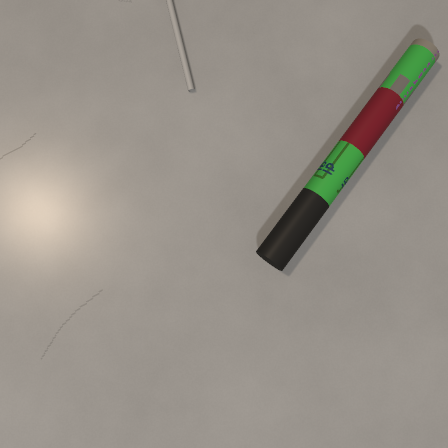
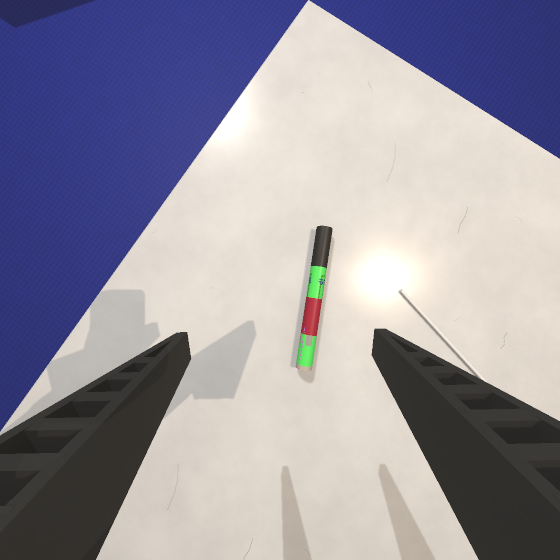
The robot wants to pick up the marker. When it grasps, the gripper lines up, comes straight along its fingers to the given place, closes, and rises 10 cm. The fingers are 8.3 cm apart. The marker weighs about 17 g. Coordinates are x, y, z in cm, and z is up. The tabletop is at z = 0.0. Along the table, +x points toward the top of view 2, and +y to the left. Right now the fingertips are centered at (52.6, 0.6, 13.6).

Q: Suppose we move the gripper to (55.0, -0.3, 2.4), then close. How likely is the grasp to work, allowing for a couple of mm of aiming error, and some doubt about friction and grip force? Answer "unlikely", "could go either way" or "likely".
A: unlikely
